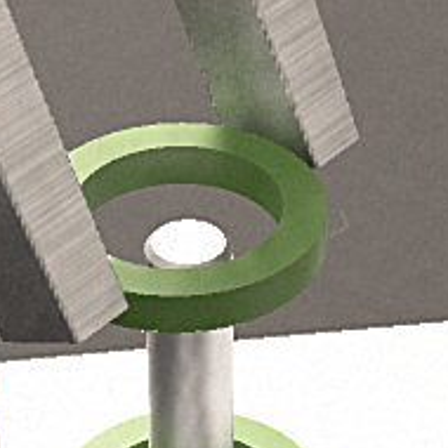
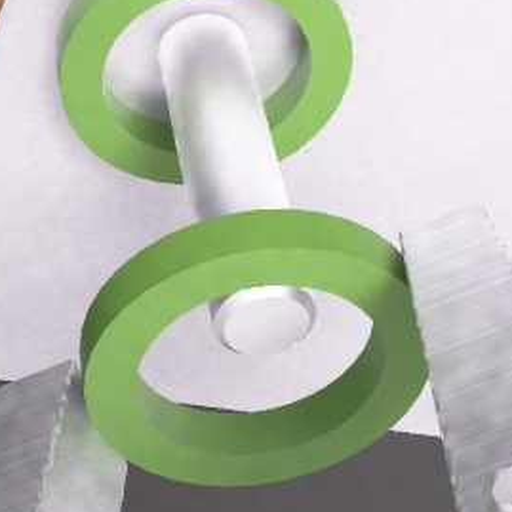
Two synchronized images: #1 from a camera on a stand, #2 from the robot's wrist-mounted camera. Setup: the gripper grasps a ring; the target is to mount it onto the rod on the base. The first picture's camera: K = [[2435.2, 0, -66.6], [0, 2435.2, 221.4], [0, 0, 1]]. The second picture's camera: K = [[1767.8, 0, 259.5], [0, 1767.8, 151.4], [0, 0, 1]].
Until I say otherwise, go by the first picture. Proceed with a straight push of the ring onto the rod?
Yes. It's lined up and straight, so push it straight on.
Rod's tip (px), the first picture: (188, 241)
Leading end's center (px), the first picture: (178, 243)
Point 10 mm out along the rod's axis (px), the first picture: (188, 156)
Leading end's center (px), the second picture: (252, 332)
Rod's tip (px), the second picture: (266, 326)
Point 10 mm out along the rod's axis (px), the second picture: (289, 421)
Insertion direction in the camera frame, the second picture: [-0.17, -0.66, 0.73]
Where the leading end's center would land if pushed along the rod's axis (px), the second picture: (251, 329)
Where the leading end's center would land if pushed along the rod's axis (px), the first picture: (178, 246)
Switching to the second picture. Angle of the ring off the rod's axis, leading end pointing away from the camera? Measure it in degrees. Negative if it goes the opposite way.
-0.1
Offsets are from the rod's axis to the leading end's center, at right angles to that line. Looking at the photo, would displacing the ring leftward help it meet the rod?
No
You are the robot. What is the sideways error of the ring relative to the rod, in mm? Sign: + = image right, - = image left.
-1 mm
